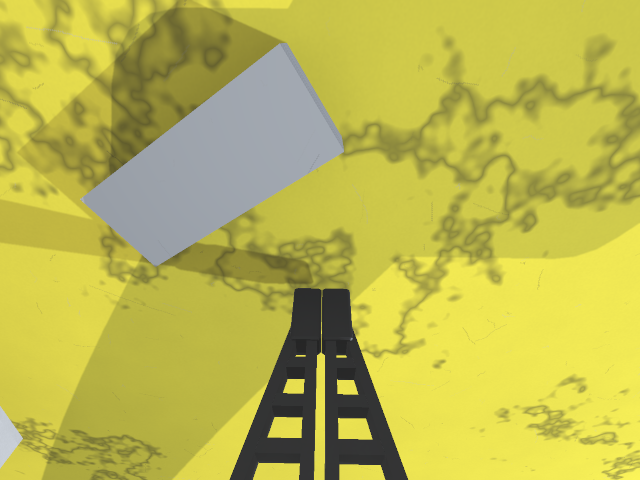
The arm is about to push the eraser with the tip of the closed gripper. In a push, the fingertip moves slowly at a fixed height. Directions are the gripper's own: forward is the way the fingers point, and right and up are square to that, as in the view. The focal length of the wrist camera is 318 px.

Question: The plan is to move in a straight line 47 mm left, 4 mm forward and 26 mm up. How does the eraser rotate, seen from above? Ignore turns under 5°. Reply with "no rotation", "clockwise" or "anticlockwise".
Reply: clockwise

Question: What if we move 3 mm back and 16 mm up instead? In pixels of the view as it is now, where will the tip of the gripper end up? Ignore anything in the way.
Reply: [323, 268]

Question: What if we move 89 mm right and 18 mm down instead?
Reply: [577, 333]

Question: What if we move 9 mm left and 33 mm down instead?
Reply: [296, 352]

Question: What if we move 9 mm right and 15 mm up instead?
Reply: [353, 264]

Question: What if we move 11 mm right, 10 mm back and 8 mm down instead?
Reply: [357, 340]

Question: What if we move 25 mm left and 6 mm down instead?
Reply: [245, 307]
